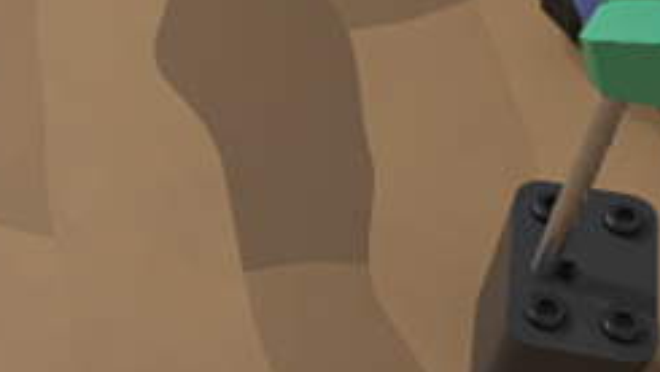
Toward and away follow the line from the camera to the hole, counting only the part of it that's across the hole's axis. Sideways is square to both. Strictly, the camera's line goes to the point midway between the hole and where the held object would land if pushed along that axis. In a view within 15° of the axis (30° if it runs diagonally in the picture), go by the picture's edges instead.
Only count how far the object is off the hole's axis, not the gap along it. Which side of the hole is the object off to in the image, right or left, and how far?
Left, 3.2 mm

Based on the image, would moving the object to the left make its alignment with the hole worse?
Yes
